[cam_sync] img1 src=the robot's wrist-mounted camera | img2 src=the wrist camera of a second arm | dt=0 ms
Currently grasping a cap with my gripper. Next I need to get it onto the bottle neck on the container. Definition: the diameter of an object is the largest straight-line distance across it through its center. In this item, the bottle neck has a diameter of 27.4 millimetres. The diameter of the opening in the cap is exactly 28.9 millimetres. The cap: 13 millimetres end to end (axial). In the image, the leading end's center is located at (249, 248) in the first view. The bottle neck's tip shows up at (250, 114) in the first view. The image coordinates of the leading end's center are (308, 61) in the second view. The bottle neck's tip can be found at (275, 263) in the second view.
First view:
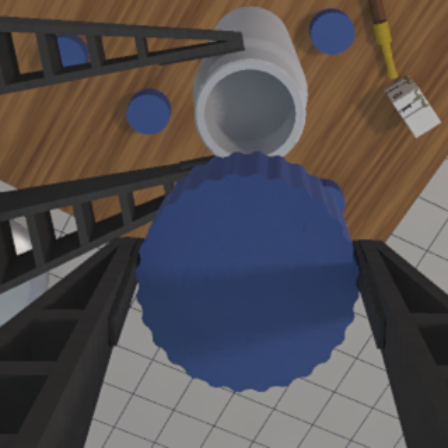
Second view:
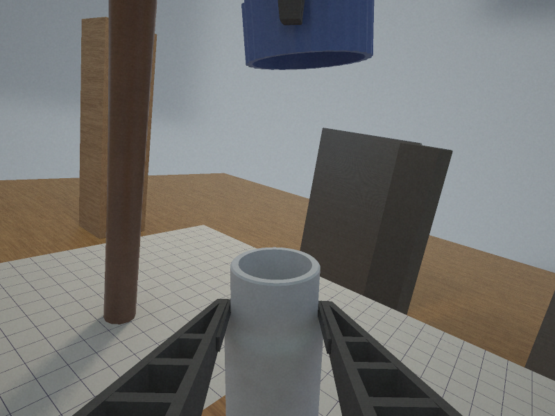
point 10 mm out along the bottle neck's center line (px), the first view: (250, 125)
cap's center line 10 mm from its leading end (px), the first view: (247, 274)
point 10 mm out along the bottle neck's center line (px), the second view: (275, 231)
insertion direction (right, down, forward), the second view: [-0.02, 0.97, 0.25]
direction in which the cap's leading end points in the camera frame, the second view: [0.05, 0.96, 0.27]
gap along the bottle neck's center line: 57.1 mm
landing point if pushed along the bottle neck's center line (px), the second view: (299, 265)
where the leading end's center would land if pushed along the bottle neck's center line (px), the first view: (250, 144)
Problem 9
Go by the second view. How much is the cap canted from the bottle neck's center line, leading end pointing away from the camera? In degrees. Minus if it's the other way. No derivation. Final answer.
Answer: 1.3
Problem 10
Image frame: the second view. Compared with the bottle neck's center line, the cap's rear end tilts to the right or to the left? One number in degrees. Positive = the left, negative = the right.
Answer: 4.2
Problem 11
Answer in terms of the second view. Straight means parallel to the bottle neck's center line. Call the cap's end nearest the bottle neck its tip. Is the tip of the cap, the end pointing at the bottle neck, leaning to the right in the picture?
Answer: Yes
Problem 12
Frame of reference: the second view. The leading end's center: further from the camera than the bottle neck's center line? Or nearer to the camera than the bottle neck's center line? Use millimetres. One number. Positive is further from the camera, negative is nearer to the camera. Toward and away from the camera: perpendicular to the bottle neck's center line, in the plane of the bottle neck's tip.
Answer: -0.9
